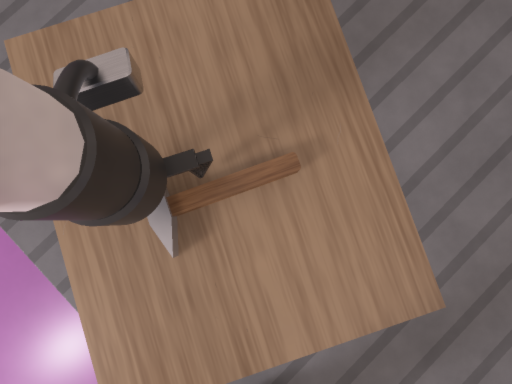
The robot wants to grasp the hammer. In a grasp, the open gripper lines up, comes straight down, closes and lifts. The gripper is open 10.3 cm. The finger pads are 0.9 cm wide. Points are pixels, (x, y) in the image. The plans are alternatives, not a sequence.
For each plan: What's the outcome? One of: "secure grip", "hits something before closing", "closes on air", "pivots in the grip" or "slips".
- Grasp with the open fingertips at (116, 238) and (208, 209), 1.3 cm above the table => secure grip
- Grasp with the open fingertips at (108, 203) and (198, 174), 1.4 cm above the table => secure grip
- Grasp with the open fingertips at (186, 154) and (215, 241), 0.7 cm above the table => secure grip
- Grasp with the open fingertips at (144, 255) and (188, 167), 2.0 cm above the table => secure grip
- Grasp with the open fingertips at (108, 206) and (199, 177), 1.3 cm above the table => secure grip
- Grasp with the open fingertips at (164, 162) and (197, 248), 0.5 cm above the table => secure grip
